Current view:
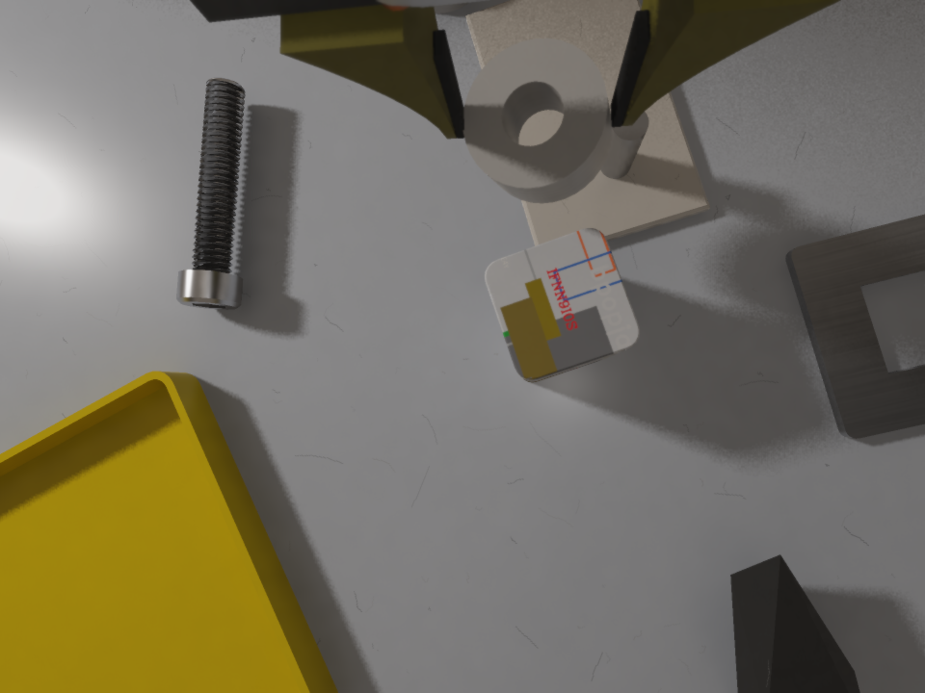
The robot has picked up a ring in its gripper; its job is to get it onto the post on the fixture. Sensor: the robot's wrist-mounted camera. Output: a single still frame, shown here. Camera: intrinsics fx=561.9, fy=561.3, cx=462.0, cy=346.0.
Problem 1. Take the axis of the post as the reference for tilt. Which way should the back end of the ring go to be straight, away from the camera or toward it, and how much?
Away from the camera, 9.3 degrees.
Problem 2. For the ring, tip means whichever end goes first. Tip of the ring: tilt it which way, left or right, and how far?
9.3° to the left
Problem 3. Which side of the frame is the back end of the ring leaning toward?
Left
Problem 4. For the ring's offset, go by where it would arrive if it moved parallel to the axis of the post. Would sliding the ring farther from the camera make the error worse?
No
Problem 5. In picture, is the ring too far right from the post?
No
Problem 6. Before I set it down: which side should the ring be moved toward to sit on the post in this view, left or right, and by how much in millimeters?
Right, 18.9 millimeters
